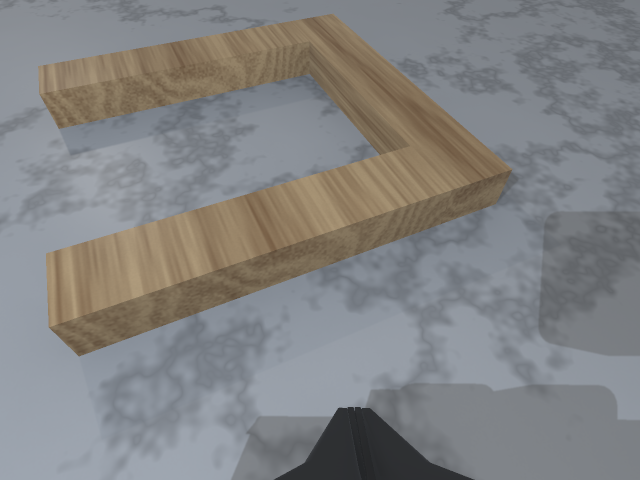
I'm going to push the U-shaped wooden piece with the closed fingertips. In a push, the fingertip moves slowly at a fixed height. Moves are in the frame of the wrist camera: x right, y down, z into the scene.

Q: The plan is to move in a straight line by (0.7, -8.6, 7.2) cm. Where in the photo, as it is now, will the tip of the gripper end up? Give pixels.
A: (355, 155)

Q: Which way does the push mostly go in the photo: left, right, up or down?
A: up

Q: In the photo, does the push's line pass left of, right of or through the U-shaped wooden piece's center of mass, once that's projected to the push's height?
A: Right of it

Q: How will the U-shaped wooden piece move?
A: It slides, and turns counterclockwise by about 10° (seen from above).
